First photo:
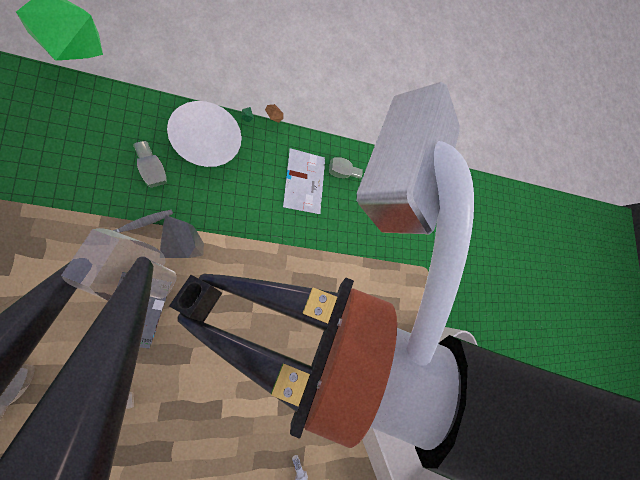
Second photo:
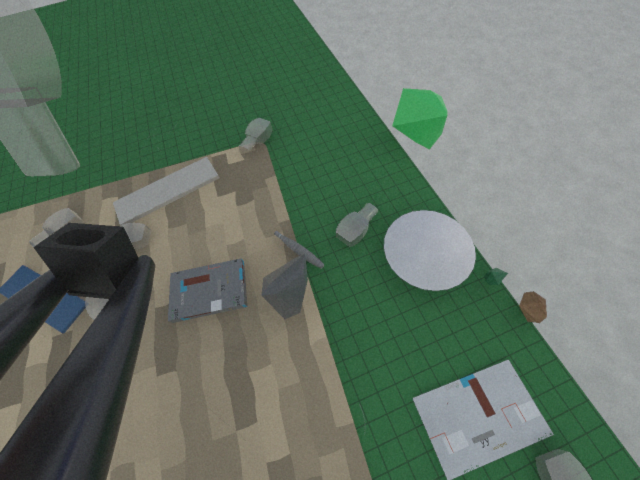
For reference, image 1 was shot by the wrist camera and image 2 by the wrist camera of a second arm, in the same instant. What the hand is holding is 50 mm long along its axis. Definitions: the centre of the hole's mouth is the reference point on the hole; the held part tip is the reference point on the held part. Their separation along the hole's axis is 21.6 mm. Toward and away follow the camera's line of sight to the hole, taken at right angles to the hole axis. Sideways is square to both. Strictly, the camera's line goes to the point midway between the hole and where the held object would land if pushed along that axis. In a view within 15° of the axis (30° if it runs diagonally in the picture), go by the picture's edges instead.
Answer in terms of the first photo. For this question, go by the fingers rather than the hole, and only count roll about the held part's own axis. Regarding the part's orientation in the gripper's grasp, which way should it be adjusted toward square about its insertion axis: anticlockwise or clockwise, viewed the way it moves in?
Anticlockwise
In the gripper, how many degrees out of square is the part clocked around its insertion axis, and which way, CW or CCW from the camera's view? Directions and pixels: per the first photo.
21.3° CW
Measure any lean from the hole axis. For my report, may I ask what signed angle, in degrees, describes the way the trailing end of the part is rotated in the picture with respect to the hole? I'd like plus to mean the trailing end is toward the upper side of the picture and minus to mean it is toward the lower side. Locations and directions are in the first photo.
-2.8°
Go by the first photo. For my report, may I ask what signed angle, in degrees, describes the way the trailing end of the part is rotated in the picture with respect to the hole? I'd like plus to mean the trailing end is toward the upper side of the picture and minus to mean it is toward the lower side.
-2.8°
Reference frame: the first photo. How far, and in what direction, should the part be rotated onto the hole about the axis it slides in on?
6.5 degrees clockwise
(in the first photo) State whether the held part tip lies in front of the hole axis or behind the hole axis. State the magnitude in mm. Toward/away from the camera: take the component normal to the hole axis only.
behind, 3.8 mm
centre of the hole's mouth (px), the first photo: (189, 295)
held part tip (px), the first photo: (165, 284)
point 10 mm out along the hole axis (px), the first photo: (182, 291)
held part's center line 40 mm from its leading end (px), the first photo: (110, 264)
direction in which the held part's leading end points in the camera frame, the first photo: [0.01, 0.34, 0.94]
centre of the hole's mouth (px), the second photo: (80, 235)
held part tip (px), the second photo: (53, 170)
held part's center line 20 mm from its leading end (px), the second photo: (8, 97)
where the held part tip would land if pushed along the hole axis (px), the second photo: (87, 229)
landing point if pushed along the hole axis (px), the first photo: (183, 293)
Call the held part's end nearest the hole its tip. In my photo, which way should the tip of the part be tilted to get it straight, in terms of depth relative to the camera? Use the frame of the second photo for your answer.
Away from the camera
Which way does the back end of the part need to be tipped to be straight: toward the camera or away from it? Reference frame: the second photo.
The back end needs to be tipped toward the camera.
